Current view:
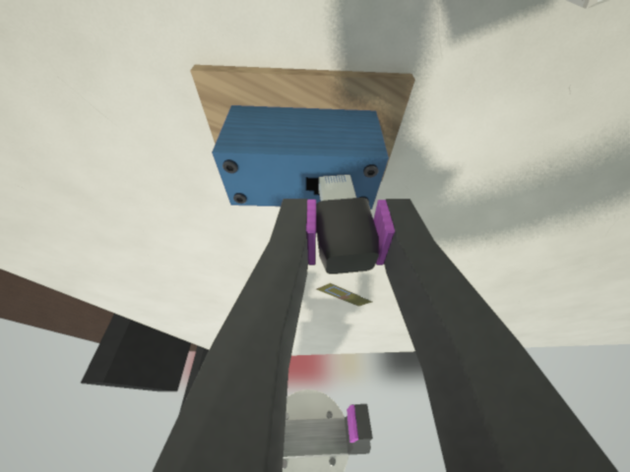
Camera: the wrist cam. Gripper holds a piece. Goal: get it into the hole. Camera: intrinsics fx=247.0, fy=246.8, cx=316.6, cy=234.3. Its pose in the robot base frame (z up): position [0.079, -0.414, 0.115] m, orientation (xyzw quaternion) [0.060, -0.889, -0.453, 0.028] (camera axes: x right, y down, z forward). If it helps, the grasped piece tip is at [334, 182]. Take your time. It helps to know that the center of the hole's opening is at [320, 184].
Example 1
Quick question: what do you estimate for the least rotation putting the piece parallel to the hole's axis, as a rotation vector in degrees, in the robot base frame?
[-1, 6, 0]
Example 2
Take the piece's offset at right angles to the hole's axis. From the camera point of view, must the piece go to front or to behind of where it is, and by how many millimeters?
To behind, 3.7 mm
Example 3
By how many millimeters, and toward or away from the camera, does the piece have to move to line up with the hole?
3.7 mm away from the camera.
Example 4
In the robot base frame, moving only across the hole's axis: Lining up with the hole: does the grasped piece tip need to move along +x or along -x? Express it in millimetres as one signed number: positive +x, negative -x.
4.4
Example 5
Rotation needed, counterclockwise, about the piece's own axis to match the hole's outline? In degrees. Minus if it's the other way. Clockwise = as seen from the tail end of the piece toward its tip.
-2
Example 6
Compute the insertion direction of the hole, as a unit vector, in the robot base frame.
[0.00, 0.00, -1.00]
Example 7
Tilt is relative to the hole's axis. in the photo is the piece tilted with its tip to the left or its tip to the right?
left
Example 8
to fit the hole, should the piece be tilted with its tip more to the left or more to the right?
right
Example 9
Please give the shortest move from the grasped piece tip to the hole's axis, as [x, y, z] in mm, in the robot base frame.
[4.4, 4.6, 0.0]
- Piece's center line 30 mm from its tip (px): [347, 247]
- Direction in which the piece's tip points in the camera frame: [-0.11, -0.81, 0.58]
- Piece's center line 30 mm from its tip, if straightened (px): [337, 247]
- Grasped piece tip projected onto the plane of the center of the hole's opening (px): [333, 177]
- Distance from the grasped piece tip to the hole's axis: 6.4 mm
